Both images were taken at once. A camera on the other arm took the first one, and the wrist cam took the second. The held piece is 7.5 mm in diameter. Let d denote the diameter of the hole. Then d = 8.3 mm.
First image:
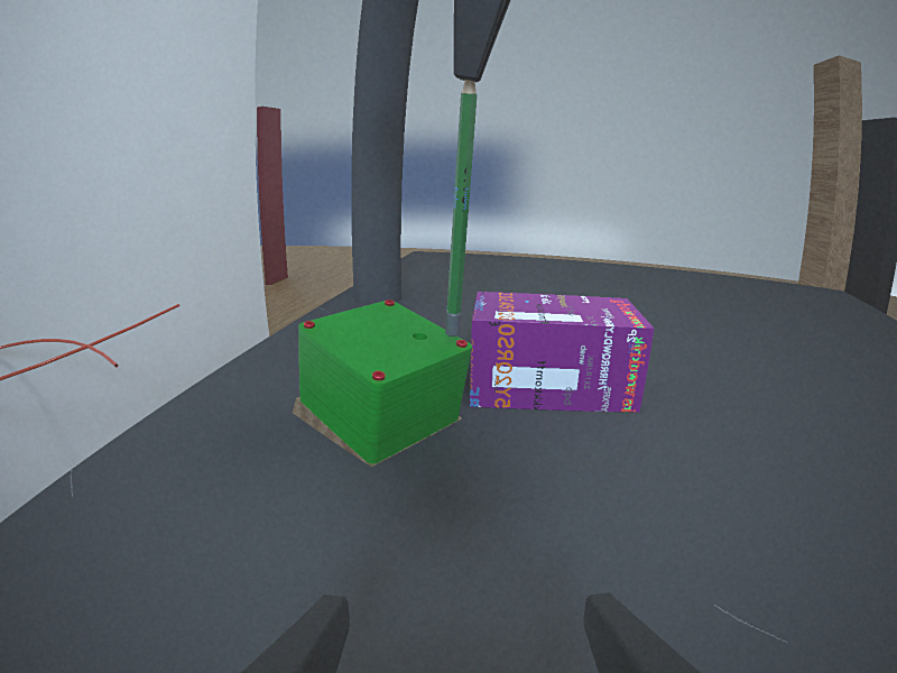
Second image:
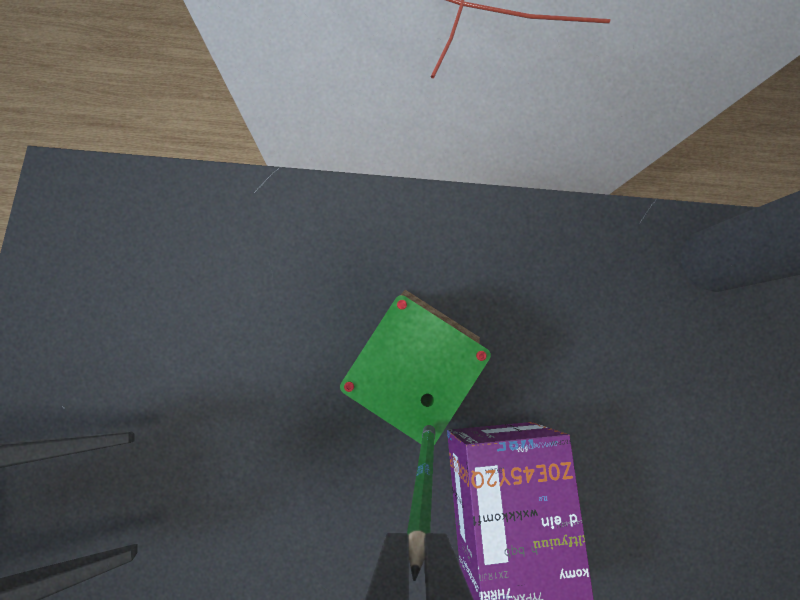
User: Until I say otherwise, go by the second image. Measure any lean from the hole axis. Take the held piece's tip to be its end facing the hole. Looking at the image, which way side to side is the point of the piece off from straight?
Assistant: Right
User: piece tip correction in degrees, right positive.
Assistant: -3.6
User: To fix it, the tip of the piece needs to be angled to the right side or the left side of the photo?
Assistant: It needs to be angled to the left side.
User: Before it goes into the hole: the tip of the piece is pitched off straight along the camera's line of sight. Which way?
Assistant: Away from the lens
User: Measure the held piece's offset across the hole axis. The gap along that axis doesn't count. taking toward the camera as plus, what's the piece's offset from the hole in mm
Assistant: -17.1 mm
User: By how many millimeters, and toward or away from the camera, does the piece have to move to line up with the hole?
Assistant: 17.1 mm toward the camera.
